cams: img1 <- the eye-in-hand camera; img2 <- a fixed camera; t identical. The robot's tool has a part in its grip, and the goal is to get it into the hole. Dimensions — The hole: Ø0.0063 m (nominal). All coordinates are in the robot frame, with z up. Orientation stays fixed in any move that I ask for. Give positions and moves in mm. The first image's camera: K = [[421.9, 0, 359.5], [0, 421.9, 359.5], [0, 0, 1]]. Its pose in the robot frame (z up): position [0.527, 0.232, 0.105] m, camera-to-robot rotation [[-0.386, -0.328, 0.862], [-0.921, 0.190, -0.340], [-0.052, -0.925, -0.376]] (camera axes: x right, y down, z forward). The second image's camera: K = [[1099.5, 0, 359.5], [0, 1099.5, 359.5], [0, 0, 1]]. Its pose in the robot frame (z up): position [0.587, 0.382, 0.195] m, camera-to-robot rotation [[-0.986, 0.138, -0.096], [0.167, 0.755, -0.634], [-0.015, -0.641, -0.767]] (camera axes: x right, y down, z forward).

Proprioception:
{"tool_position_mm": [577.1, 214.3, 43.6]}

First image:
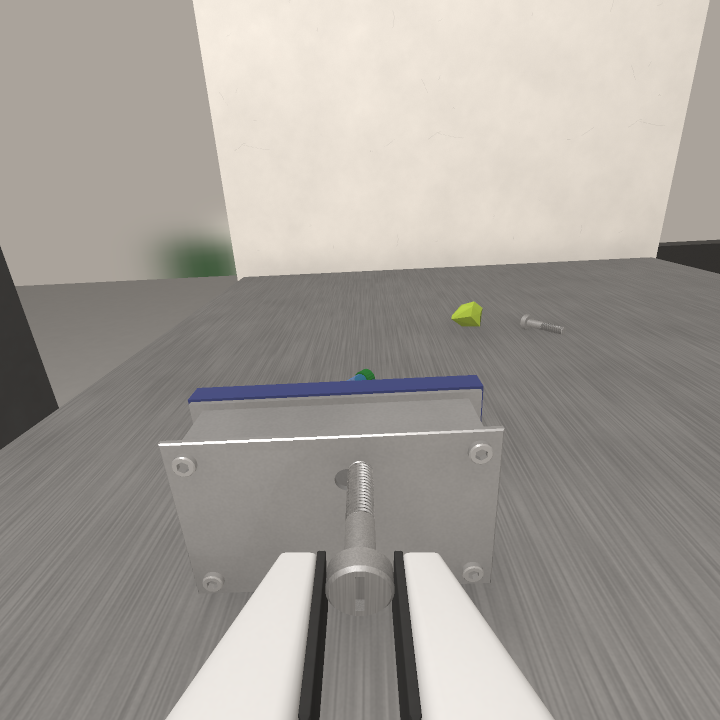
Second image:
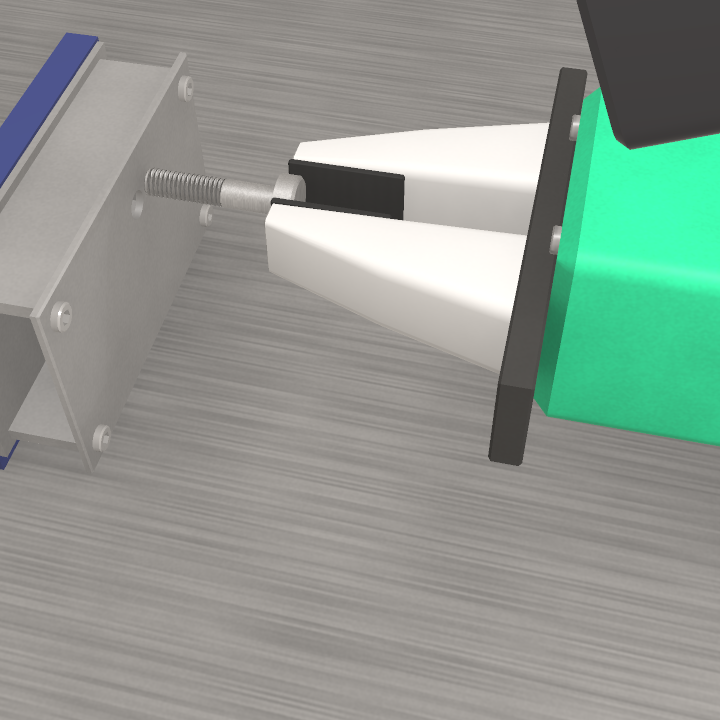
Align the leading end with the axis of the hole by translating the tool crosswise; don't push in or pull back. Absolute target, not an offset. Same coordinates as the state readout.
[578.4, 217.3, 39.5]
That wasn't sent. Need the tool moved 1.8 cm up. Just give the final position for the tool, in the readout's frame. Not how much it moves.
[577.1, 214.3, 61.6]
